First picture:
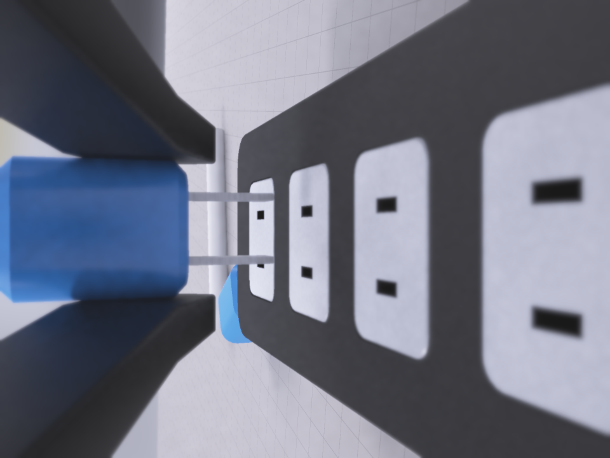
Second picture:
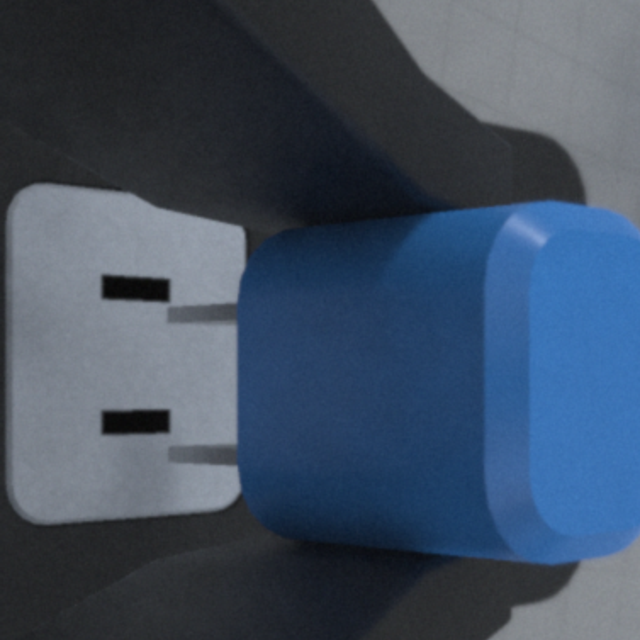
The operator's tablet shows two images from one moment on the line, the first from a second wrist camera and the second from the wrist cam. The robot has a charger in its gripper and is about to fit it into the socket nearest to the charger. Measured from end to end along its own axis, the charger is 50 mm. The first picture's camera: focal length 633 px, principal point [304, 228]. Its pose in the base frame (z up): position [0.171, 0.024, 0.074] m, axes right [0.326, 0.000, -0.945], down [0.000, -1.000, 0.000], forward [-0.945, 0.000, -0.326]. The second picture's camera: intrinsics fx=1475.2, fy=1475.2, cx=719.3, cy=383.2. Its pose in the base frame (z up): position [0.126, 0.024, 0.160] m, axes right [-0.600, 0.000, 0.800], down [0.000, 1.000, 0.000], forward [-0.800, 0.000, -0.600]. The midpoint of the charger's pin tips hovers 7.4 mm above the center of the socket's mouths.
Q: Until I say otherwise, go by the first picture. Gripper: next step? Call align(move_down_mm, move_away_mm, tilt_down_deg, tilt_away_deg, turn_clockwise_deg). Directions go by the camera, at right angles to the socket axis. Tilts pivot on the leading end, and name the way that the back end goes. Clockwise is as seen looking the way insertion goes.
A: align(2.8, -1.4, 0, 0, 0)
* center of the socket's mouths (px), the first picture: [306, 241]
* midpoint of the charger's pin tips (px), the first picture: [270, 228]
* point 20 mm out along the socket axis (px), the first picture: [211, 242]
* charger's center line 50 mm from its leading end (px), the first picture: [4, 229]
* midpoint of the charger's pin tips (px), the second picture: [195, 384]
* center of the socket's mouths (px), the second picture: [136, 355]
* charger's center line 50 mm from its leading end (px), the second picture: [599, 382]
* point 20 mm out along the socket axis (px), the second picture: [265, 352]
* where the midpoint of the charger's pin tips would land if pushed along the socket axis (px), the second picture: [150, 384]
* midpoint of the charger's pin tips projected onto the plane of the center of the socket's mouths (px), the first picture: [304, 228]
